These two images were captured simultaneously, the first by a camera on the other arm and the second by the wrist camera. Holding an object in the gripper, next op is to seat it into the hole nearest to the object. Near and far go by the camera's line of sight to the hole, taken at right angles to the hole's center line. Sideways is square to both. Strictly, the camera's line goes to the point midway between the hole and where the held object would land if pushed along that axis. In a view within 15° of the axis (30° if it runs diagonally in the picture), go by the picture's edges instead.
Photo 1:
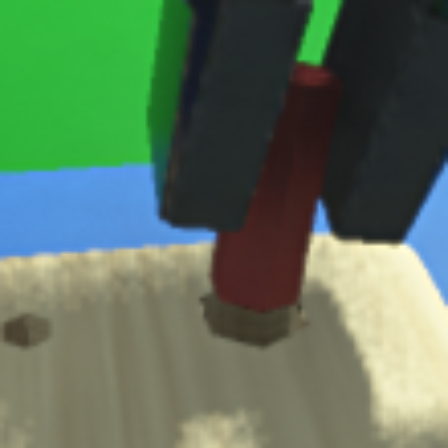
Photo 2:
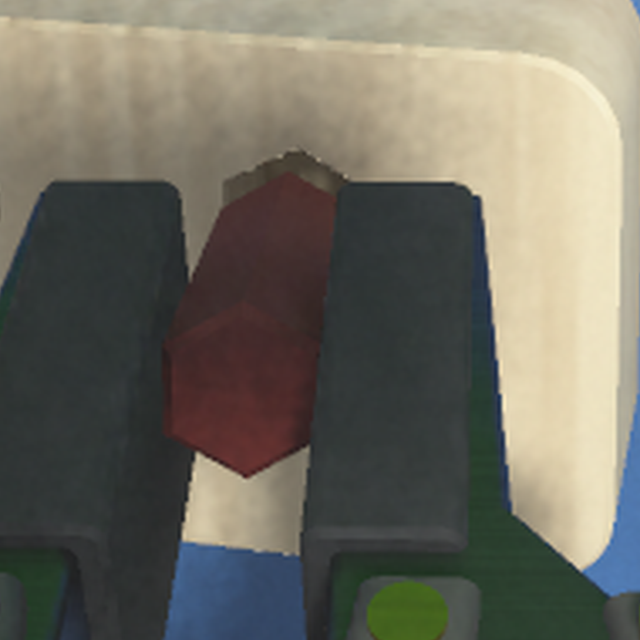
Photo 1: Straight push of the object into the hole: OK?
Not yet. Swing the object's back end 7 degrees left and 14 degrees toward the camera, pivoting on its tip. Then push it straight in.
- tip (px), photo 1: (252, 294)
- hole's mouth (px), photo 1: (252, 311)
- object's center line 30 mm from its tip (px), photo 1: (290, 84)
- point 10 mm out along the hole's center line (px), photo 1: (255, 252)
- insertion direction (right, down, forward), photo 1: [-0.02, 0.86, 0.51]
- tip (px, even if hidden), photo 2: (290, 242)
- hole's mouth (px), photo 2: (300, 228)
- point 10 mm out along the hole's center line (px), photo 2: (269, 289)
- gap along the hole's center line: 2.8 mm
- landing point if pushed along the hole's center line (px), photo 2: (298, 226)
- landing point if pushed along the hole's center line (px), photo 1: (251, 310)

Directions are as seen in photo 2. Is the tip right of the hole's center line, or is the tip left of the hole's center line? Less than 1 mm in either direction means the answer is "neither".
neither

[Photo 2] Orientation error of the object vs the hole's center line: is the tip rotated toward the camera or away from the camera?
away
